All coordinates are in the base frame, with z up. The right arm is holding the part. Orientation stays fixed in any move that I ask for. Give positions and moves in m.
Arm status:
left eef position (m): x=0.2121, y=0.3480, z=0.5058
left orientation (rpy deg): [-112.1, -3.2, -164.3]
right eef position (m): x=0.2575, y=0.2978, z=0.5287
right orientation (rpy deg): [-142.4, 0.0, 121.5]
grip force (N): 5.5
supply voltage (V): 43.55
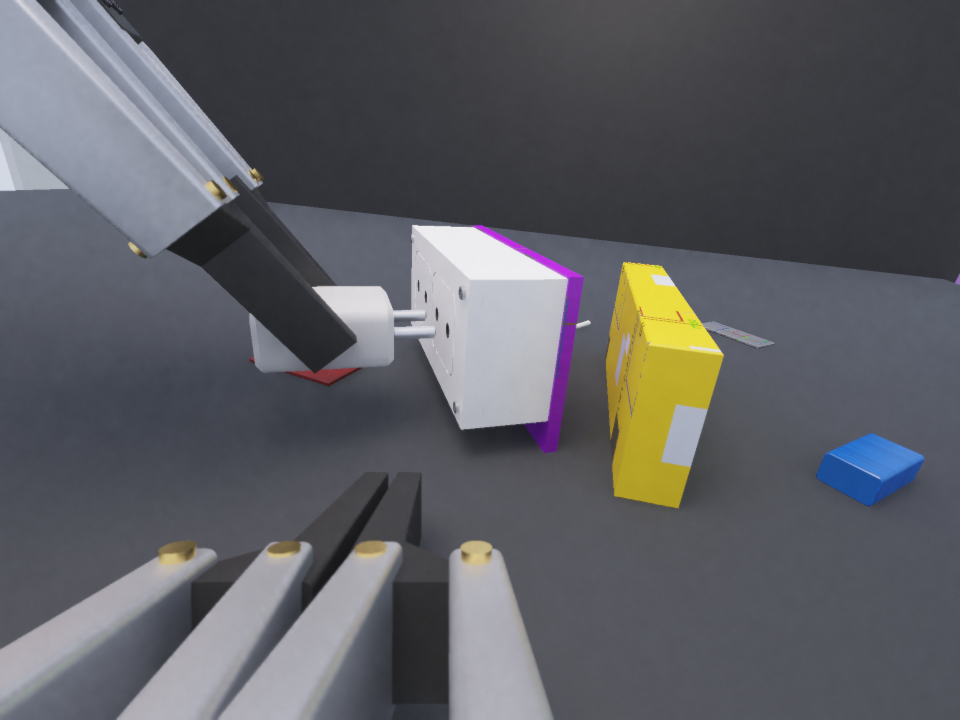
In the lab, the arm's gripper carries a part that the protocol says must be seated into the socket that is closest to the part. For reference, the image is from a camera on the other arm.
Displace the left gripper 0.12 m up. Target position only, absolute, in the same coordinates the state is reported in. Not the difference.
x=0.2121, y=0.3480, z=0.6258
